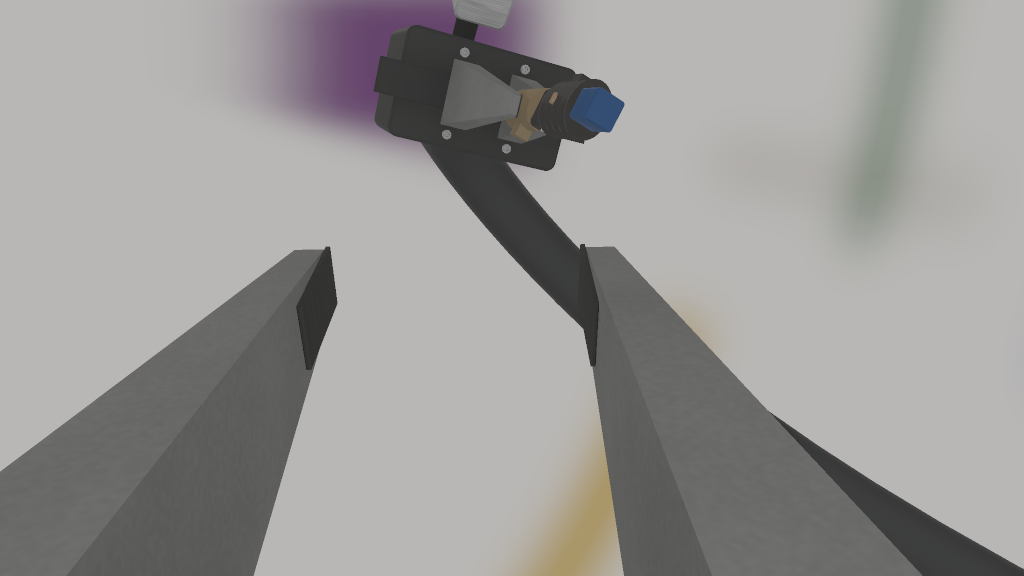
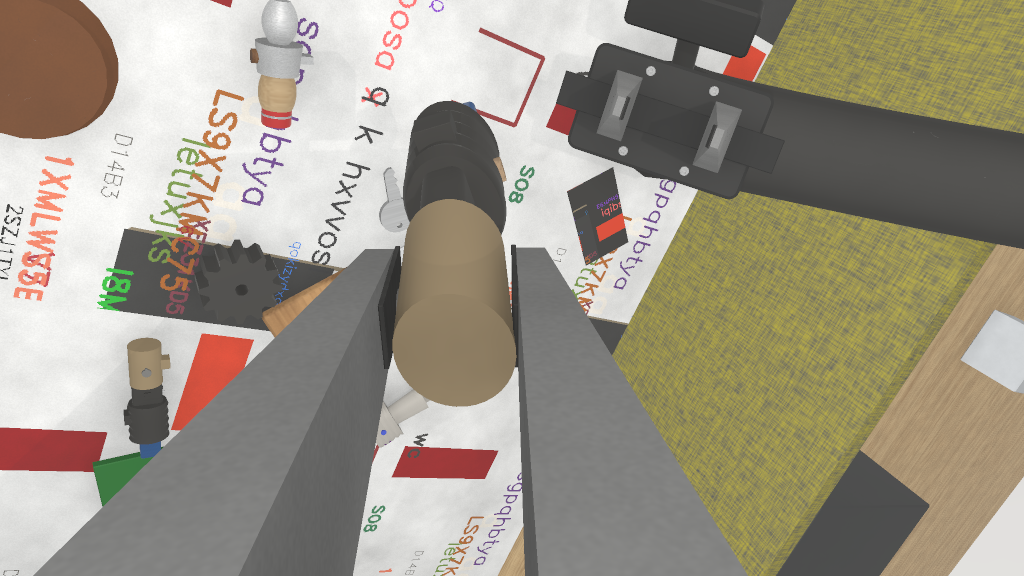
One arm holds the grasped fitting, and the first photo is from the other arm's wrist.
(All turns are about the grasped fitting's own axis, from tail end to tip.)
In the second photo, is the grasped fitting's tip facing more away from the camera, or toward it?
Away
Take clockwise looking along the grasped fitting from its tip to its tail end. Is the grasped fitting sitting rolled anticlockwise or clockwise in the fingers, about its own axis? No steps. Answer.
Clockwise
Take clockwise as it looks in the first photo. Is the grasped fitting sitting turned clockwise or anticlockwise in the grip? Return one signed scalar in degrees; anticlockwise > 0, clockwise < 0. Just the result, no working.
-16
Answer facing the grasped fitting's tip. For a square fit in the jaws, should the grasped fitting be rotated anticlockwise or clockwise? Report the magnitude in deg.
16° anticlockwise
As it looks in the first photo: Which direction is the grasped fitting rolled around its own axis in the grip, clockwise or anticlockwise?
Clockwise
